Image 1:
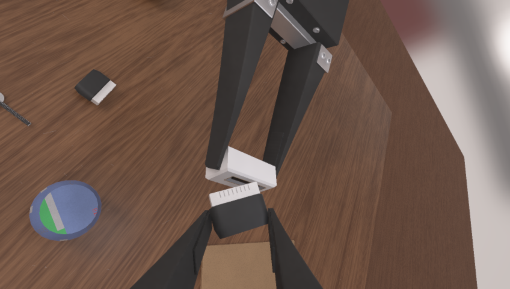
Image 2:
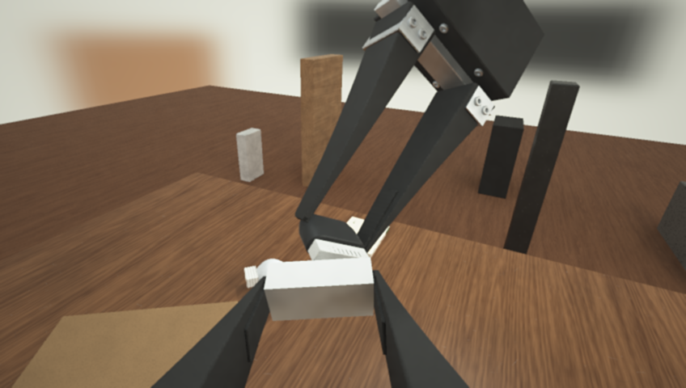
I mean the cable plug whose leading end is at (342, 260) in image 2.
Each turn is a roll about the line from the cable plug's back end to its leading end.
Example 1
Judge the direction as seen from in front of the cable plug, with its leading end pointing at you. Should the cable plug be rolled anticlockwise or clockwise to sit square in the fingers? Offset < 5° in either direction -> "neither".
clockwise
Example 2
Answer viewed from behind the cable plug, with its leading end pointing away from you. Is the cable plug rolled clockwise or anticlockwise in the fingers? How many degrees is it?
14° clockwise
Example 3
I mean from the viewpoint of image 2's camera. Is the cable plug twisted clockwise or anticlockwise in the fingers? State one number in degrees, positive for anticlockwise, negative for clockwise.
14
